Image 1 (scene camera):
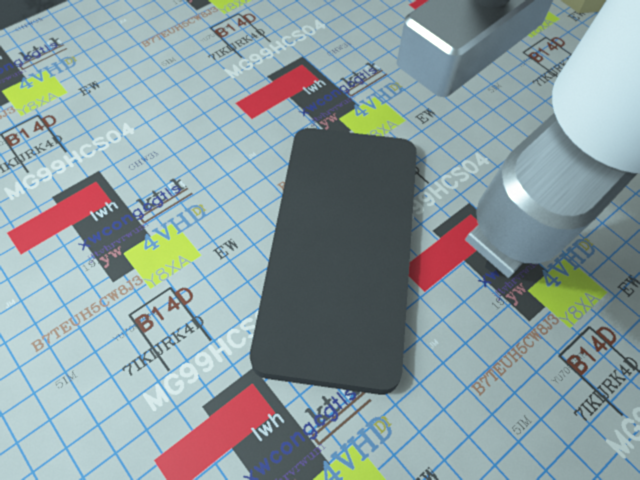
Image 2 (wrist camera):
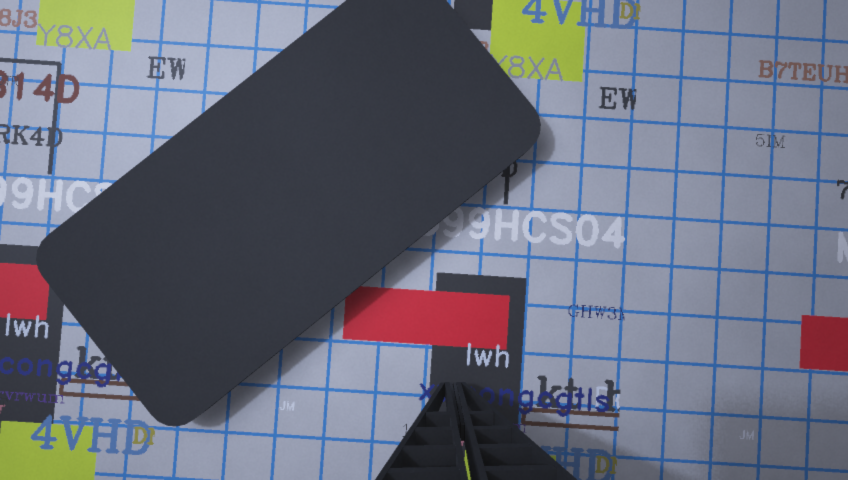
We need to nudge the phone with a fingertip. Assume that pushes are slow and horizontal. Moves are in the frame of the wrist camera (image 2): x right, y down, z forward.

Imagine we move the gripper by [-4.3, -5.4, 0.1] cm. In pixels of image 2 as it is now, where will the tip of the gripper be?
[330, 234]

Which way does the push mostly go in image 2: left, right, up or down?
up

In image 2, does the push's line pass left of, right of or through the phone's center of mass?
Through it

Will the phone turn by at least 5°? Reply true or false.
false

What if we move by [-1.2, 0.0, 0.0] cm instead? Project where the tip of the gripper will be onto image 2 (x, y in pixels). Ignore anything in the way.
[418, 389]
